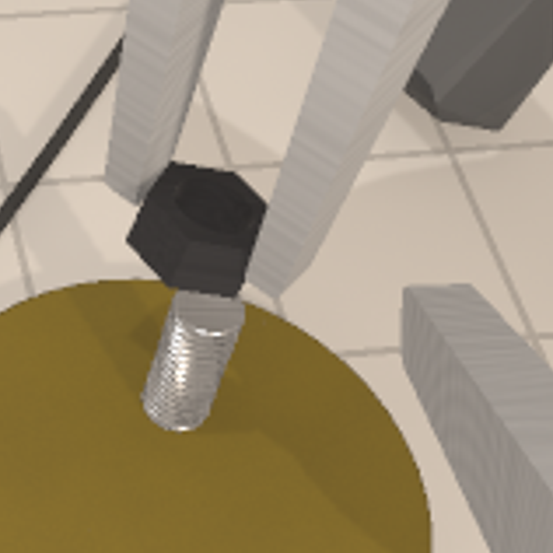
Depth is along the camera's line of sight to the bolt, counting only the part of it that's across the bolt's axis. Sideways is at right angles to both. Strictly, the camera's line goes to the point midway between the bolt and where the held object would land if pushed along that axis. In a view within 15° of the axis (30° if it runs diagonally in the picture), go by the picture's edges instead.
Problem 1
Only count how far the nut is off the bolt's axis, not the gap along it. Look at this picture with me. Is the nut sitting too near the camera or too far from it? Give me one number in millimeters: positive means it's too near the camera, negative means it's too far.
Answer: -2 mm
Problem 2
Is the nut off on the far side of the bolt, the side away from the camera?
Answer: Yes
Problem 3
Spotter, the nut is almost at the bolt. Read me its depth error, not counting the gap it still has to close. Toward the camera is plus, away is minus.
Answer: -2 mm
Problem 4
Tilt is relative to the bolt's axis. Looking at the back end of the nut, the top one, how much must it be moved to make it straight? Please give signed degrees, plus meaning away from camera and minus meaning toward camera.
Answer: -14°
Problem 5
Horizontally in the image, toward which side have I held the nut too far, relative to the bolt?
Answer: The left.
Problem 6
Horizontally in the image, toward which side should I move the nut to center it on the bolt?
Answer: The right.
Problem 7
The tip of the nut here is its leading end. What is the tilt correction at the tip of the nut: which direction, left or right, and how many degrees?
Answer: Right, 6°
